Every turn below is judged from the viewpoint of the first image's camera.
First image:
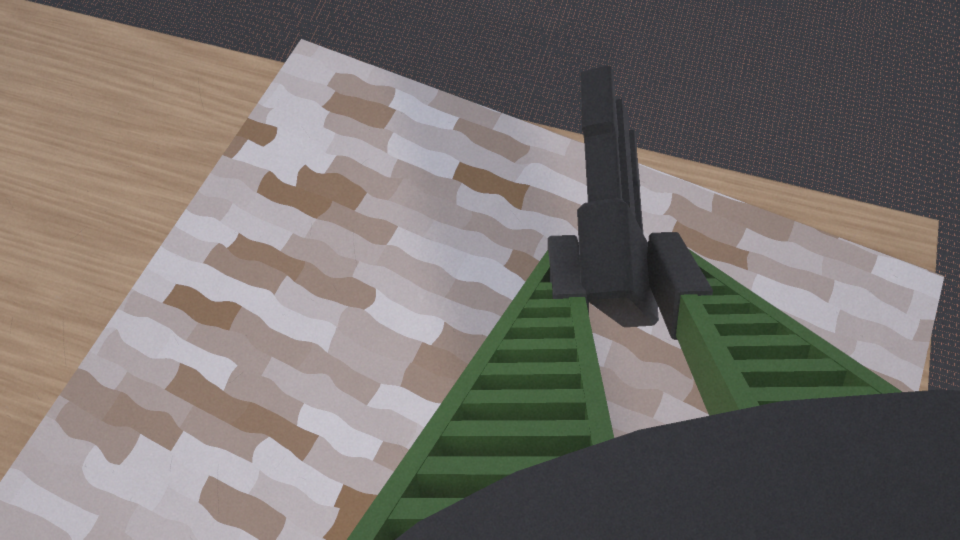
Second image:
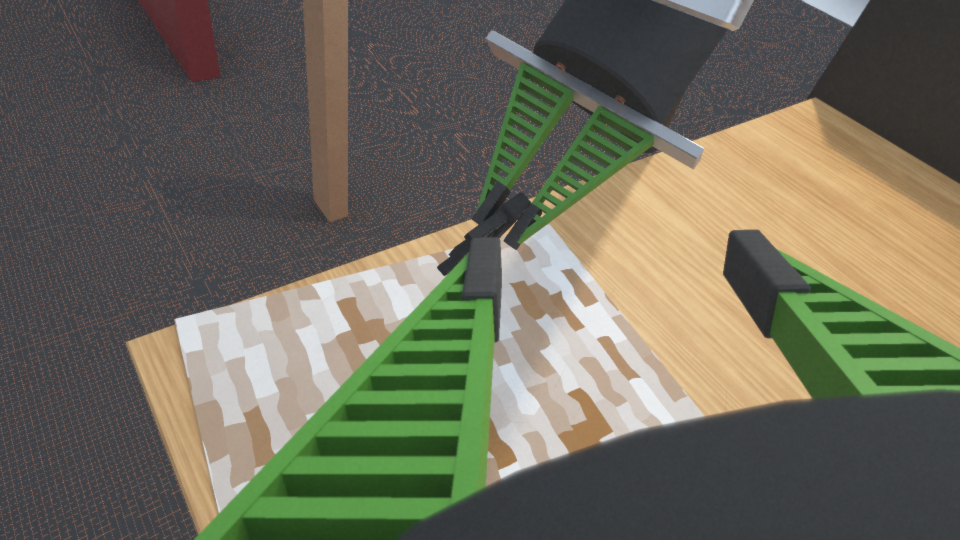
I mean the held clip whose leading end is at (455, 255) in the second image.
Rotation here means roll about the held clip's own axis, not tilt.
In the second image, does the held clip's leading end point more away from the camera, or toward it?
Toward
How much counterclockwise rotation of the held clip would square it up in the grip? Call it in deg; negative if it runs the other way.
-18
